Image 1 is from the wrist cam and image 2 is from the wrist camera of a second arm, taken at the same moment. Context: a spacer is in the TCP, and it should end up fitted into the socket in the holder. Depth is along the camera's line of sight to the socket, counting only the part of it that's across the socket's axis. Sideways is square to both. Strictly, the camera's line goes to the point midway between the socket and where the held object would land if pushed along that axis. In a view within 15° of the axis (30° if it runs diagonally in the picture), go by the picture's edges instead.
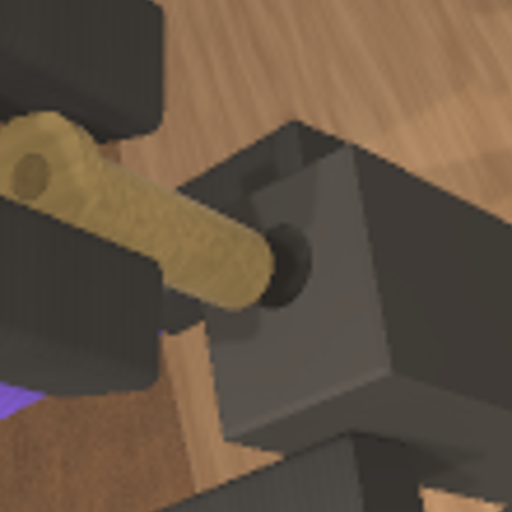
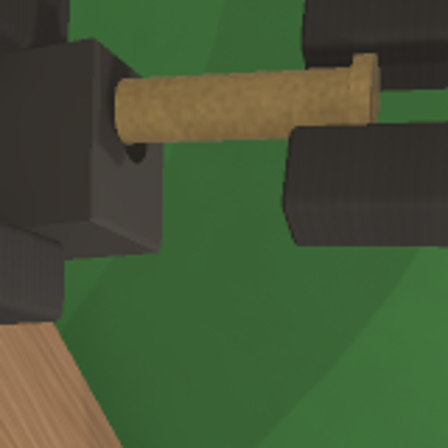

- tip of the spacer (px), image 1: x=237, y=268
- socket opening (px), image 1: x=278, y=266
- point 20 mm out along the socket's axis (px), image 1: x=106, y=201
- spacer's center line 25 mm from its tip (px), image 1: x=48, y=184
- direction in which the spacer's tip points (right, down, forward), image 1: [0.48, 0.02, 0.87]
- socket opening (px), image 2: x=134, y=132
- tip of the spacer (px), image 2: x=125, y=111
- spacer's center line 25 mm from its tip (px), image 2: x=355, y=102
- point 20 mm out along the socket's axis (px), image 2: x=305, y=108
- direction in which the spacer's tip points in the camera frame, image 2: [-0.95, -0.07, 0.31]
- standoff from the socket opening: 0.6 mm
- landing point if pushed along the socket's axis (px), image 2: x=120, y=112
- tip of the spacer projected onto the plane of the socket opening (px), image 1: x=241, y=270
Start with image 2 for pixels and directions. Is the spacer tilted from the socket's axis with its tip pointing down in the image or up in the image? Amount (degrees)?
up, 5°
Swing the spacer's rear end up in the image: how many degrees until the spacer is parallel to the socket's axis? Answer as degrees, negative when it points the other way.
+5
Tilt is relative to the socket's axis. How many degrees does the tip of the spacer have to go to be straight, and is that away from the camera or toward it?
6°, away from the camera
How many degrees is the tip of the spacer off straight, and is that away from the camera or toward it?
6°, toward the camera
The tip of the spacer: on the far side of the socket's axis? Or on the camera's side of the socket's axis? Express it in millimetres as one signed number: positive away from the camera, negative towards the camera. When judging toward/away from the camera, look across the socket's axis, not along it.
-3.0
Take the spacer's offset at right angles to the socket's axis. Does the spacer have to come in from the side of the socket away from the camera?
No
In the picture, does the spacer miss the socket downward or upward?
It misses upward in the picture.
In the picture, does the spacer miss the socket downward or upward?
It misses upward in the picture.
